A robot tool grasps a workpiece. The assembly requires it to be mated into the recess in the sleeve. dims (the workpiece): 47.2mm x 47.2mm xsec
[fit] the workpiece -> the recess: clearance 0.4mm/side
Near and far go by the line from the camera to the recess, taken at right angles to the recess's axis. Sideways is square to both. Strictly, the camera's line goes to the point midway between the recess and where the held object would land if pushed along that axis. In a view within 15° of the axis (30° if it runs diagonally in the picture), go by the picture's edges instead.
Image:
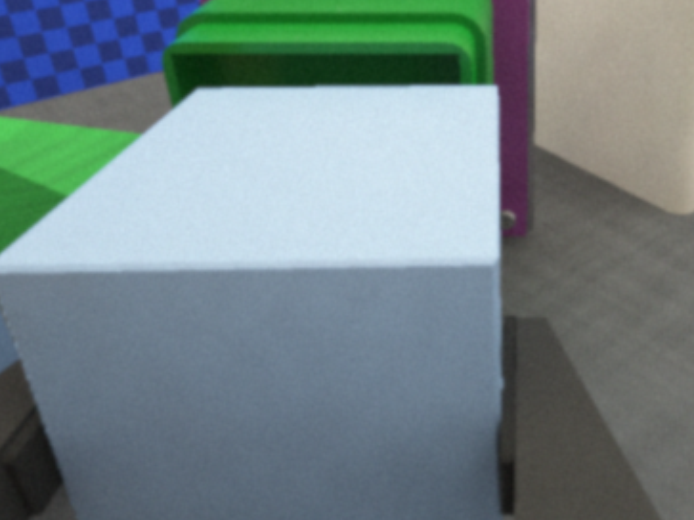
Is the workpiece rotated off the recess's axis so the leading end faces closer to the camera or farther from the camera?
farther
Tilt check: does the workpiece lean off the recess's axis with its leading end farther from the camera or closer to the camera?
farther
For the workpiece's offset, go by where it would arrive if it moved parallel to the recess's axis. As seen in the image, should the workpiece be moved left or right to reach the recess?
Left
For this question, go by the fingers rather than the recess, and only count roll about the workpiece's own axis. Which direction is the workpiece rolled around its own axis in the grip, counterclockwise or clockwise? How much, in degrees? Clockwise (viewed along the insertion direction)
0 deg
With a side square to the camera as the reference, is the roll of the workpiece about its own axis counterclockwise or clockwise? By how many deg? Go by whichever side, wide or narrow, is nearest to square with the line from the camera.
counterclockwise, 22 deg
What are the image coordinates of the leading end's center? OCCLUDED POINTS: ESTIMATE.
(362, 216)
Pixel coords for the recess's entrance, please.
(332, 180)
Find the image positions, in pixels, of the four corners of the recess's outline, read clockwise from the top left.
(170, 53), (459, 53), (469, 286), (225, 286)
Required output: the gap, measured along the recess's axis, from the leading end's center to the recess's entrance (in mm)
8 mm
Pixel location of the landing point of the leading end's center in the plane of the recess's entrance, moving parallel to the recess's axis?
(371, 192)
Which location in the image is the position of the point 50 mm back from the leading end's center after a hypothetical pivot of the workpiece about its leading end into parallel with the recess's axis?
(277, 451)
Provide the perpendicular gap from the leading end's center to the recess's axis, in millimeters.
7 mm
